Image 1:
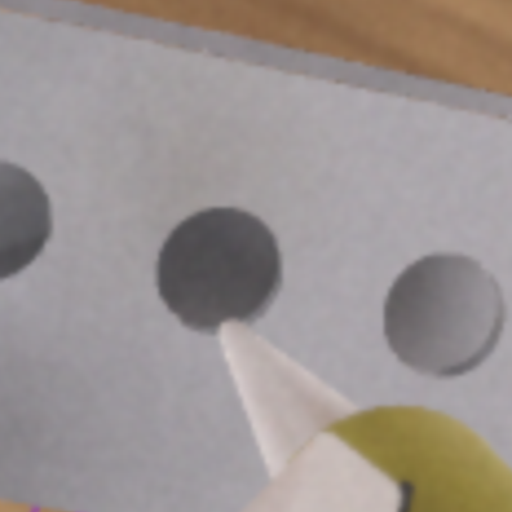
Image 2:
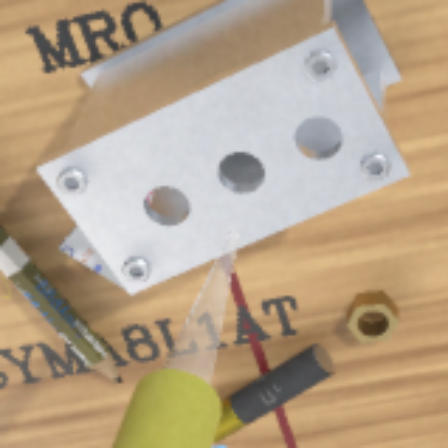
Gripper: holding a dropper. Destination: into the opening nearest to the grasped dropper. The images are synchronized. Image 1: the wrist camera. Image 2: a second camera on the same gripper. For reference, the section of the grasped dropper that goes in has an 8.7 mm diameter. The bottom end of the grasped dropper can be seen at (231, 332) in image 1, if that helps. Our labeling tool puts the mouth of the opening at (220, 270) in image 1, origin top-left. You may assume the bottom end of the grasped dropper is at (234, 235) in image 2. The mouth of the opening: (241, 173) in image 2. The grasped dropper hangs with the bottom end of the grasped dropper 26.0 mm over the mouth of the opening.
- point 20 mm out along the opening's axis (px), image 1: (244, 311)
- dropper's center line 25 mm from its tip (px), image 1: (301, 425)
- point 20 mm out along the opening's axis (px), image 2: (233, 223)
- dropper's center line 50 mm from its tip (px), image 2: (174, 411)
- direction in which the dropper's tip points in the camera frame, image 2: [0.10, -0.60, 0.79]
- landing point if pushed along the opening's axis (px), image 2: (245, 167)
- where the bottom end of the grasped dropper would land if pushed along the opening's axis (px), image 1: (201, 276)
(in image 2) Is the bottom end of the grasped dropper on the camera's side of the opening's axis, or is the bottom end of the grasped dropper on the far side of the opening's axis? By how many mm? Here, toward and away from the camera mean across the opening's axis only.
camera's side, 1 mm
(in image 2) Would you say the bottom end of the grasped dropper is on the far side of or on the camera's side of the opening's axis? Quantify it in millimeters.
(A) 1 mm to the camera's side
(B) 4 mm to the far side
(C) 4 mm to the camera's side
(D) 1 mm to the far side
A
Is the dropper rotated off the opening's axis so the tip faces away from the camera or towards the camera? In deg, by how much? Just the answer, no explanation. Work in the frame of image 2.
towards, 1 degree
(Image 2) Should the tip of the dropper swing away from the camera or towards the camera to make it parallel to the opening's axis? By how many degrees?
away, 1 degree
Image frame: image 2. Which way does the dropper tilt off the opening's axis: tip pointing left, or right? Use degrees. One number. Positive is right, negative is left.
+5
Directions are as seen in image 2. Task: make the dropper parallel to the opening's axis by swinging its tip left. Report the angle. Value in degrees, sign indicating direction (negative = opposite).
+5
